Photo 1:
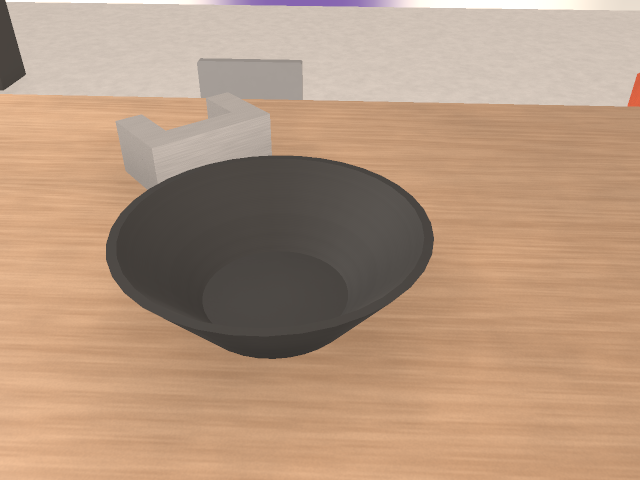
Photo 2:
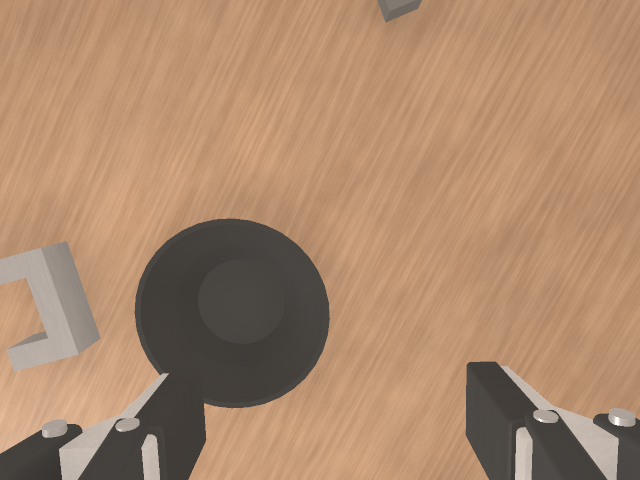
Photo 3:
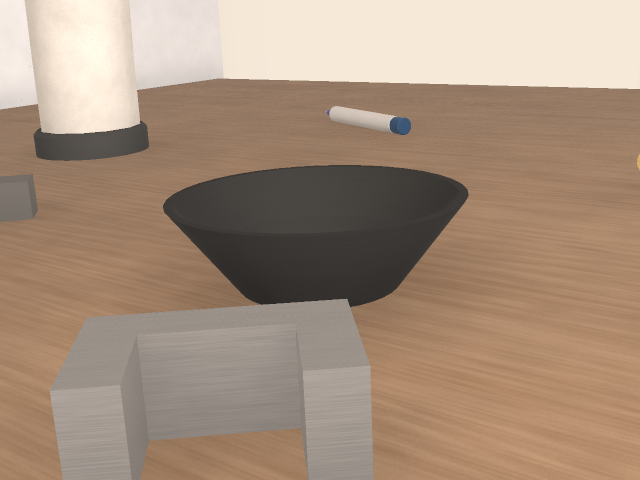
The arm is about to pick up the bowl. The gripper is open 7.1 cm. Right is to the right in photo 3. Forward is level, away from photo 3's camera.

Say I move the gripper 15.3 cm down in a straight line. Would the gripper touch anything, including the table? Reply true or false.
false
